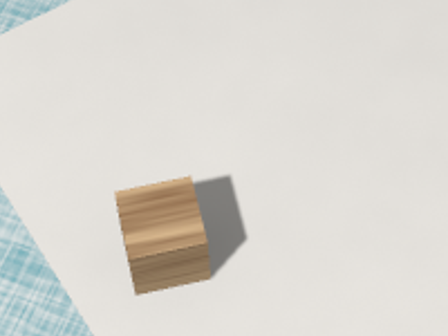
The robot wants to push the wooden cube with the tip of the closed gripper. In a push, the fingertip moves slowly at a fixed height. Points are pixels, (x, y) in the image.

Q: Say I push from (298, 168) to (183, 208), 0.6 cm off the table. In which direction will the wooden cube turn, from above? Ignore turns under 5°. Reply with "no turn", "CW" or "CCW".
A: CCW
